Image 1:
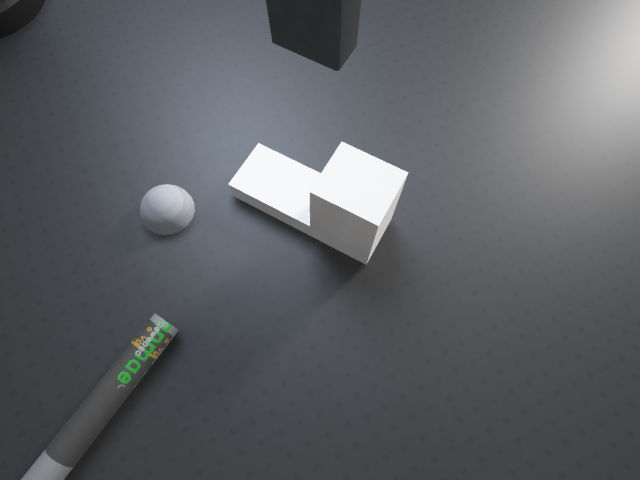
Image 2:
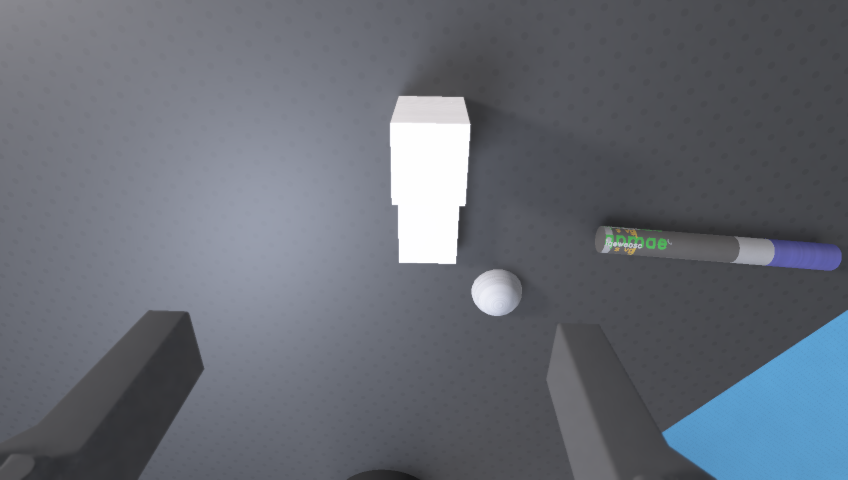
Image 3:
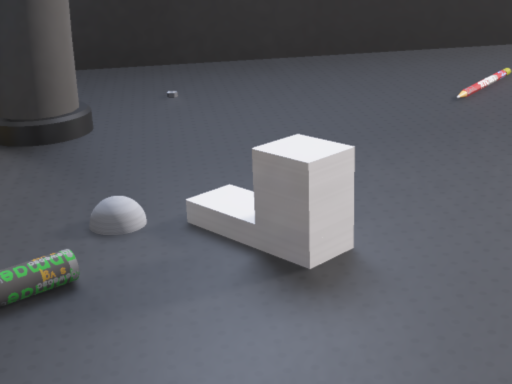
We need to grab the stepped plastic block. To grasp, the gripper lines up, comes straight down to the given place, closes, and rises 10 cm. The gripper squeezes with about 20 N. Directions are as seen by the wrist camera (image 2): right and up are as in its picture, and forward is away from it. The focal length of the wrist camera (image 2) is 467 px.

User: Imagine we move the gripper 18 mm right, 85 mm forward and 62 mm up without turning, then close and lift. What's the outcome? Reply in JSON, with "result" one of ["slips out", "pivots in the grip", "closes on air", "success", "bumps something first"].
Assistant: {"result": "closes on air"}
